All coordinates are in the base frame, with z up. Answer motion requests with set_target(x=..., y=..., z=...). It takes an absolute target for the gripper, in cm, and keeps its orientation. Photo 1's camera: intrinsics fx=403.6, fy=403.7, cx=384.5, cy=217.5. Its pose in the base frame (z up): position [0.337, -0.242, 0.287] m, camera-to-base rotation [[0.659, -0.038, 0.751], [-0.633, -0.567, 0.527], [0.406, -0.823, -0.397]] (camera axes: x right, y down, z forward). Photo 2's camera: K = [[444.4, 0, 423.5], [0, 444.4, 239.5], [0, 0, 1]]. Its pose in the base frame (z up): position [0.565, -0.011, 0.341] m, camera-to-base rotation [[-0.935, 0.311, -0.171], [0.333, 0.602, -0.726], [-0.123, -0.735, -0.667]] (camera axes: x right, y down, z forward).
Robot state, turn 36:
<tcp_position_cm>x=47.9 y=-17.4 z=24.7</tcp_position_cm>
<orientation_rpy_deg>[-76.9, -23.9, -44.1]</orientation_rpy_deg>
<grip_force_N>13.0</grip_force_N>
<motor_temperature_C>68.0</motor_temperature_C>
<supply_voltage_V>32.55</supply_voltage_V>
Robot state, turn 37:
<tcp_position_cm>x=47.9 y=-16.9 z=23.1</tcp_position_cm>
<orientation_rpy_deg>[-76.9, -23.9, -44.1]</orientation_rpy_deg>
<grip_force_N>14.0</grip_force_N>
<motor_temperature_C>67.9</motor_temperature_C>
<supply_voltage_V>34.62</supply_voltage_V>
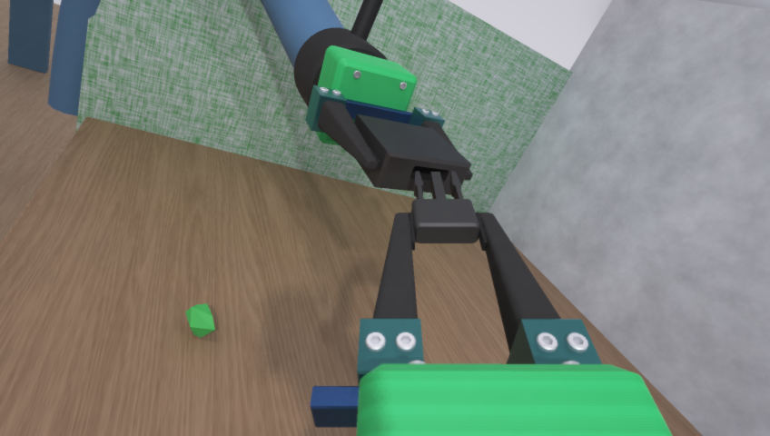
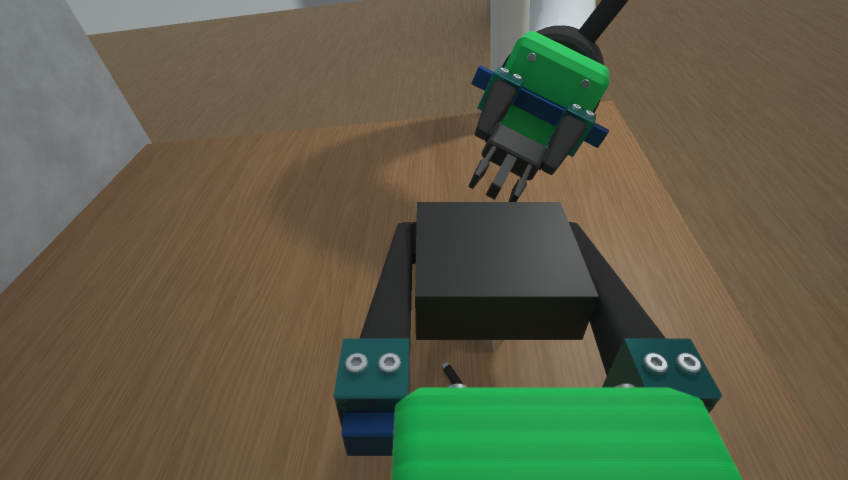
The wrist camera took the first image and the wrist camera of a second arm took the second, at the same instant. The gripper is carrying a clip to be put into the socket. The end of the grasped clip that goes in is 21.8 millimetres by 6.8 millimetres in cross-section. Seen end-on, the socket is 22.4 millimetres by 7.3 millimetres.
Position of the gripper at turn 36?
x=47.9 y=-17.4 z=24.7
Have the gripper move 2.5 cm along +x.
set_target(x=50.4, y=-16.9, z=23.1)
